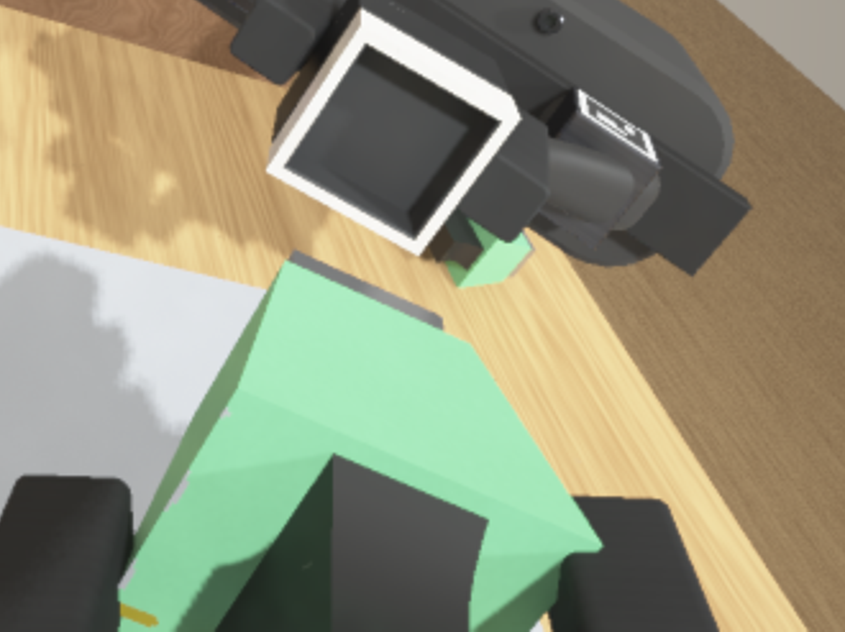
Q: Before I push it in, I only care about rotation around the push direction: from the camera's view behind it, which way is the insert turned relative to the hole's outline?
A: Counterclockwise
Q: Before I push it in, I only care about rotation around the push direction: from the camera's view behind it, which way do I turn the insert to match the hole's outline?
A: Clockwise
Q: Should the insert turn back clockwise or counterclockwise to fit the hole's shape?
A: clockwise
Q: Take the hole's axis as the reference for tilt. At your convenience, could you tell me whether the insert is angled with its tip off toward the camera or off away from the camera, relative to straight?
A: Toward
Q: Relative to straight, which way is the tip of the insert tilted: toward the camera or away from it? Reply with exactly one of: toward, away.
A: toward
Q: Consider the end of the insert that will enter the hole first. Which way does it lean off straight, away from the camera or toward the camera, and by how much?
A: Toward the camera, 1.6°
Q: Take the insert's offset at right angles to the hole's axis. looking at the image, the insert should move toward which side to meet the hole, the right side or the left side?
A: the right side
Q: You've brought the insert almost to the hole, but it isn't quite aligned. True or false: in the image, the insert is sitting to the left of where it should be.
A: True
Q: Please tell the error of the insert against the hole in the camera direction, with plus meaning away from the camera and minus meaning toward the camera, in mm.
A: +11.1 mm
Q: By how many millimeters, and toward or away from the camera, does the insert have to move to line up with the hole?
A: 11.1 mm toward the camera.
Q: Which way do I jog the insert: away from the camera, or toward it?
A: toward
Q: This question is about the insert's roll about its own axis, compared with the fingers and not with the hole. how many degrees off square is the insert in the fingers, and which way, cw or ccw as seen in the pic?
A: 26.9° cw
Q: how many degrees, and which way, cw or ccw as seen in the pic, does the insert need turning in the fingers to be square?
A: 26.9° ccw
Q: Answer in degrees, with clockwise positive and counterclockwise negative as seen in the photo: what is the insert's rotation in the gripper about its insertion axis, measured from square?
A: +26.9°
